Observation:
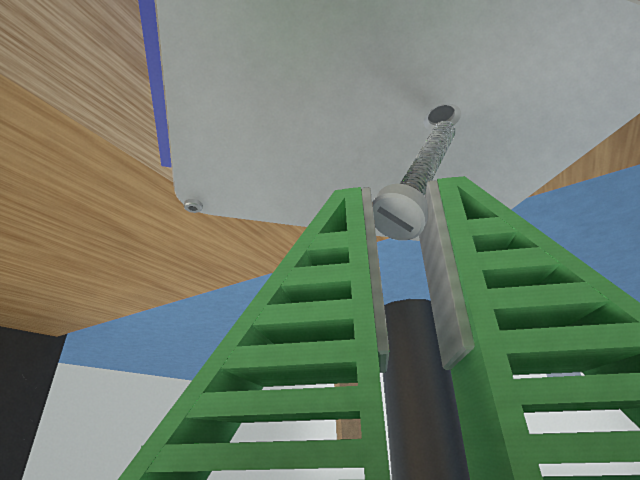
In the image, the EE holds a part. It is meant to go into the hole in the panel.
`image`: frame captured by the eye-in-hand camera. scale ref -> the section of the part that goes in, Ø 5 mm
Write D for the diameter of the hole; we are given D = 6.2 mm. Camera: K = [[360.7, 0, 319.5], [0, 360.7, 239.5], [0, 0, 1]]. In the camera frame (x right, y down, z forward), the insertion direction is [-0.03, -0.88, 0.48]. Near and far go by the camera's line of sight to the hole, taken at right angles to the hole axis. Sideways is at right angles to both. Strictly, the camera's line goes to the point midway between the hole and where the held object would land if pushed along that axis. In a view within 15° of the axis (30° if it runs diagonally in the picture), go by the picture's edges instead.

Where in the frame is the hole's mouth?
(442, 118)
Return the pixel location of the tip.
(444, 130)
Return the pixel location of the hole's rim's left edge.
(428, 123)
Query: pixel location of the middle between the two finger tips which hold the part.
(396, 210)
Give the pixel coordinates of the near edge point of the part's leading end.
(443, 120)
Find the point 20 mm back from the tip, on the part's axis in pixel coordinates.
(421, 172)
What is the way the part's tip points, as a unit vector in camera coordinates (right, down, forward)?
[0.45, -0.60, 0.66]
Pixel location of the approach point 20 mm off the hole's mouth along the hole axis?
(460, 186)
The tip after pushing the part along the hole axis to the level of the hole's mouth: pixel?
(441, 116)
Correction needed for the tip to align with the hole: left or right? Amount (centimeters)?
0.01 cm right
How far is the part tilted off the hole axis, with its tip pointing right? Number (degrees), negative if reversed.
17
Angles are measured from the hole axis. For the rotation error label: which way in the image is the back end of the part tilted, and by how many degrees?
Left, 17°
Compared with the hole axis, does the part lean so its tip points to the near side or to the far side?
far side
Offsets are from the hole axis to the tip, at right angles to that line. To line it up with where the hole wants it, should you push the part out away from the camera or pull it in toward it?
Push out
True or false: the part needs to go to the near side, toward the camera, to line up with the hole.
False
